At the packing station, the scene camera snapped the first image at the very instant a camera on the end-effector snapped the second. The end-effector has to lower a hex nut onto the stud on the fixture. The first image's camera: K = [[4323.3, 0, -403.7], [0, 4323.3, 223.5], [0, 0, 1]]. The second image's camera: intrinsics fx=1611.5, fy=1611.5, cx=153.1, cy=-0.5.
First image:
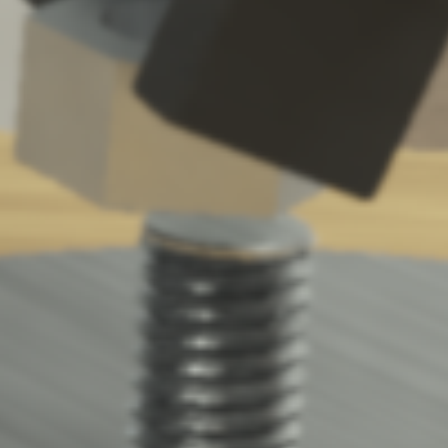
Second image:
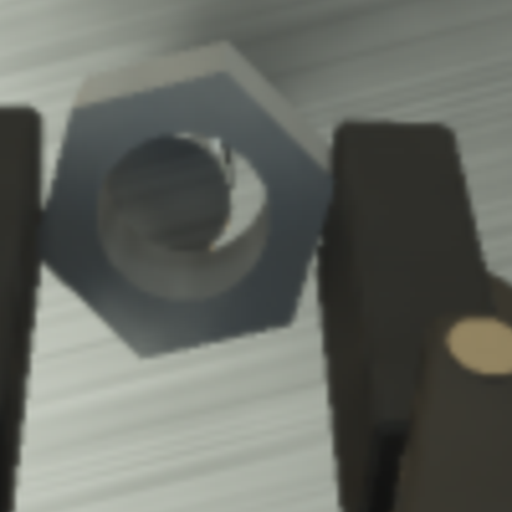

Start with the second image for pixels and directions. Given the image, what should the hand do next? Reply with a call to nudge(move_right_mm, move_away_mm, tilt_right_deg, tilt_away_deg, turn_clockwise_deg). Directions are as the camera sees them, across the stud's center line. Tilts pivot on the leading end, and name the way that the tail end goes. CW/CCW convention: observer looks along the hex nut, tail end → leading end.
nudge(-2.1, 2.9, 3, 0, 0)
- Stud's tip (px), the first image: [227, 223]
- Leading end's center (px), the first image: [179, 171]
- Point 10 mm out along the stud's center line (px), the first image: [238, 77]
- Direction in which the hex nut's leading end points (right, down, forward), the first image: [-0.04, 0.95, 0.32]
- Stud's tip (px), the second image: [162, 200]
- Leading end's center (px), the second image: [188, 175]
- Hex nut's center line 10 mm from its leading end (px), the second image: [182, 217]
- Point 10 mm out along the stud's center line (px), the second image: [163, 242]
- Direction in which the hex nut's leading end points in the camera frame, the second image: [0.06, -0.18, 0.98]
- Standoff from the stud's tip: 3.1 mm
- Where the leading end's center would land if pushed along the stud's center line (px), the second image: [187, 164]
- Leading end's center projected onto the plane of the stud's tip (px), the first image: [175, 216]

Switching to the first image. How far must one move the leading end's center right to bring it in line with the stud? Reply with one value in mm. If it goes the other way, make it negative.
3.5

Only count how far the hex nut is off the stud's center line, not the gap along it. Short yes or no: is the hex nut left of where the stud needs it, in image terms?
Yes
